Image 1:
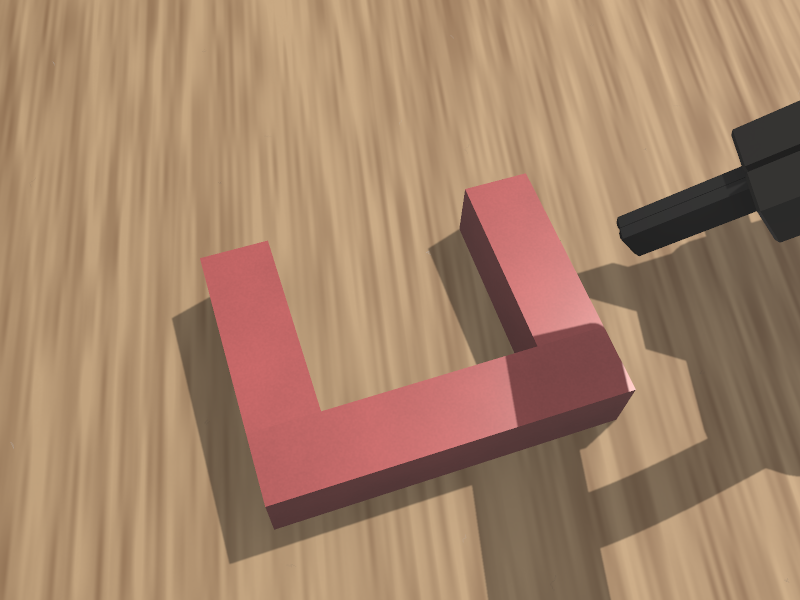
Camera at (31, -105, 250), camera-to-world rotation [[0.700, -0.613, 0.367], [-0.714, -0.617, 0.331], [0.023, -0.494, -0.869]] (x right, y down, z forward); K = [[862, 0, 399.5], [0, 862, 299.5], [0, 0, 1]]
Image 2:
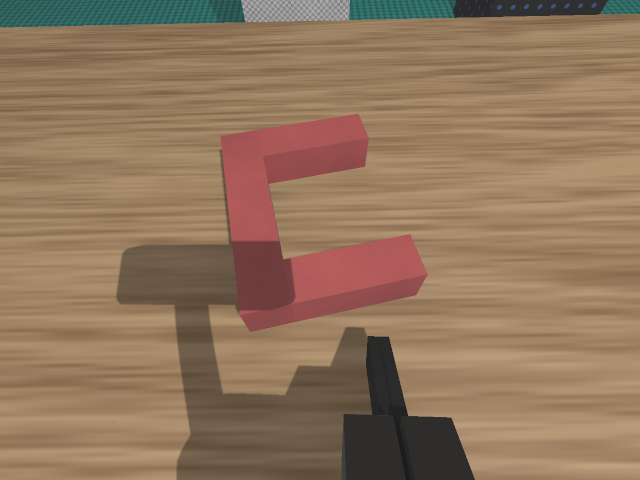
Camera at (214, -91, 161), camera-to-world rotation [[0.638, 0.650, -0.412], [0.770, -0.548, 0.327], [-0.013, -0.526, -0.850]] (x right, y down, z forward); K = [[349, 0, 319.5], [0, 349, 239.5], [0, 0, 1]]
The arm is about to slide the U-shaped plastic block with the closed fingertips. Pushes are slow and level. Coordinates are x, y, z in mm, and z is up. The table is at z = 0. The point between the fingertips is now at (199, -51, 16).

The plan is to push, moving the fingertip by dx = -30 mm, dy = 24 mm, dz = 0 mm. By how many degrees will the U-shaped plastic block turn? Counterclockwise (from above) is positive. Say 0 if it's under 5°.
8

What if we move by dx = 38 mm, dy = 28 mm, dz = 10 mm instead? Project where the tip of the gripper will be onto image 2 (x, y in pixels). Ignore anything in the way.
(510, 373)

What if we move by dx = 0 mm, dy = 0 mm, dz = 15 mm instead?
(382, 338)
